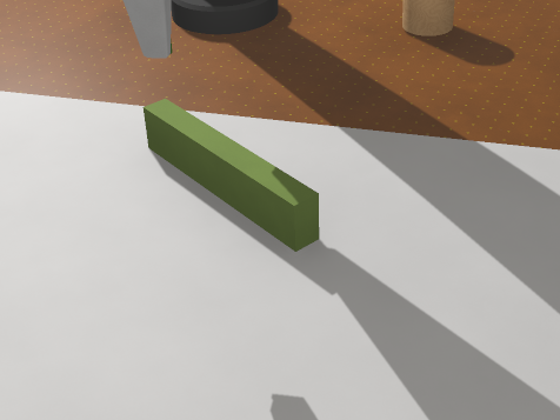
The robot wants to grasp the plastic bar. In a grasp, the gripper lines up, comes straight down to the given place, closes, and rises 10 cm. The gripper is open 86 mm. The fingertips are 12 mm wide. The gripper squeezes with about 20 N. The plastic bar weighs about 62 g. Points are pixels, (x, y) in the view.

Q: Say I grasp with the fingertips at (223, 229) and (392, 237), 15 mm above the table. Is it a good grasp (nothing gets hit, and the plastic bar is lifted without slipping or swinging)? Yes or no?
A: No
